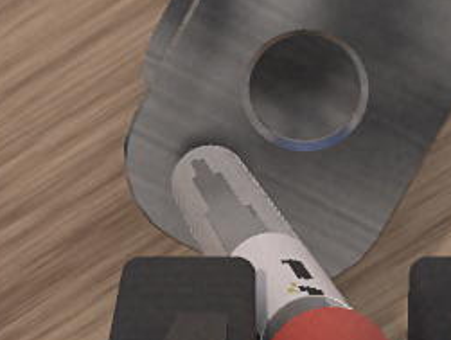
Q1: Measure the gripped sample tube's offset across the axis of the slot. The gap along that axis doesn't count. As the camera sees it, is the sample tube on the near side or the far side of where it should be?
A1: the far side
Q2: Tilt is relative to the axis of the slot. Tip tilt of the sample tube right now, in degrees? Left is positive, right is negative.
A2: +10°
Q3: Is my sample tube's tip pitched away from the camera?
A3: Yes.
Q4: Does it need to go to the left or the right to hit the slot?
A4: right
